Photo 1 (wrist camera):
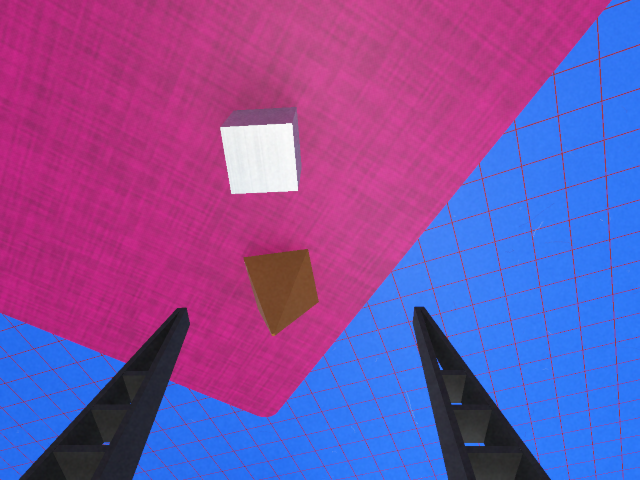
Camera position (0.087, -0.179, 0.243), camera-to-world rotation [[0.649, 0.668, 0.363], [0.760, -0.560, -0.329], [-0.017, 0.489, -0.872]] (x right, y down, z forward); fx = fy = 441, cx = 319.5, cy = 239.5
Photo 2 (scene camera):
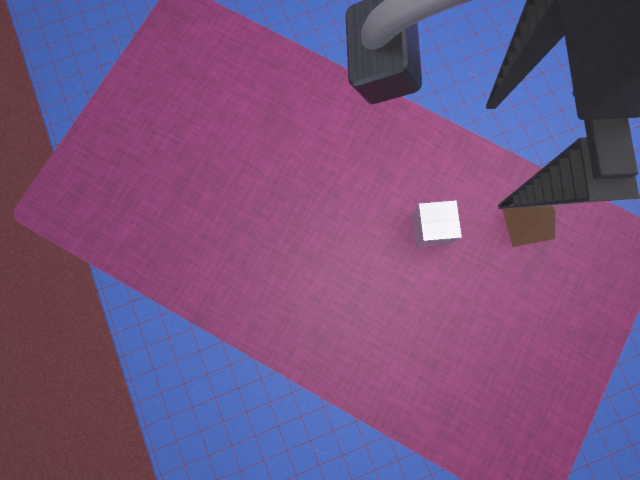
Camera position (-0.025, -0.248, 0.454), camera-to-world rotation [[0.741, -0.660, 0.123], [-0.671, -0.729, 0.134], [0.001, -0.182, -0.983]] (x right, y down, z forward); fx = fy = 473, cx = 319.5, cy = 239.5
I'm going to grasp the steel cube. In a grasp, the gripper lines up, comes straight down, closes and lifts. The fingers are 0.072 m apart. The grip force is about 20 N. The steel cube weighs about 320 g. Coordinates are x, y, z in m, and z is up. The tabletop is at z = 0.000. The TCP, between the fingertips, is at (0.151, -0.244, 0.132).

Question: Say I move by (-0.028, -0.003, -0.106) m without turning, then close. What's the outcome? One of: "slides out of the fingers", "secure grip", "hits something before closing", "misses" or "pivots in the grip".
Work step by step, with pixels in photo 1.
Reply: Open fingertips: (200, 152) and (342, 150)
Their height above the table: 0.026 m
Way in: clear.
The fingers overlap it by 0.009 m from their tips.
Width at the pads: 0.034 m
Once gripped, the pads press on it head-on.
Weight: about 320 g
Center of mass: (264, 149), 0.002 m horizontally from the middle of where it's gripped
The pads can hold that.
Answer: secure grip
